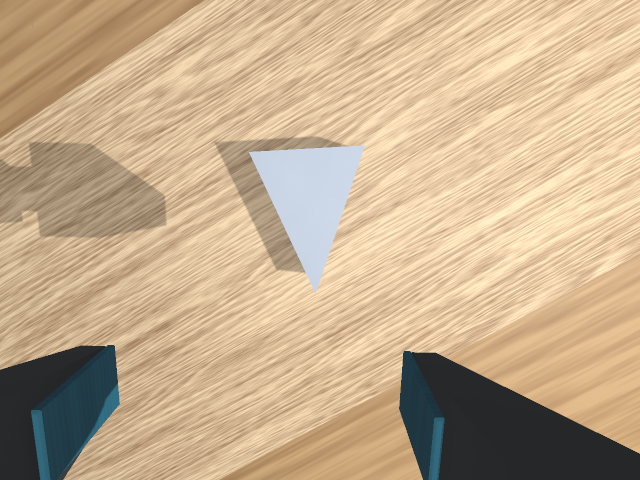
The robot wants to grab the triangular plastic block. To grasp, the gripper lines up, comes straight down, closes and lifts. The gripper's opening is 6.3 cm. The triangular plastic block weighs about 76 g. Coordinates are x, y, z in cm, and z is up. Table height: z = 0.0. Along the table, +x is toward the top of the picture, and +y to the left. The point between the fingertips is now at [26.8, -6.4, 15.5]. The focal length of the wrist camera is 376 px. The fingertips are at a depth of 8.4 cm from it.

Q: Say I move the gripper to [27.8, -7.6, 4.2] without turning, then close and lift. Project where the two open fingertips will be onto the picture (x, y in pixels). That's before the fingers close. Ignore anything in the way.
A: [255, 237] and [377, 240]

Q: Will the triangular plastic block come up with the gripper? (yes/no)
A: no

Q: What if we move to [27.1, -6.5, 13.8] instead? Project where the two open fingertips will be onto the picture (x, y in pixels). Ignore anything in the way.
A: [154, 330] and [391, 335]

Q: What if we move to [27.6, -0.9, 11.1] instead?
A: [20, 281] and [210, 286]
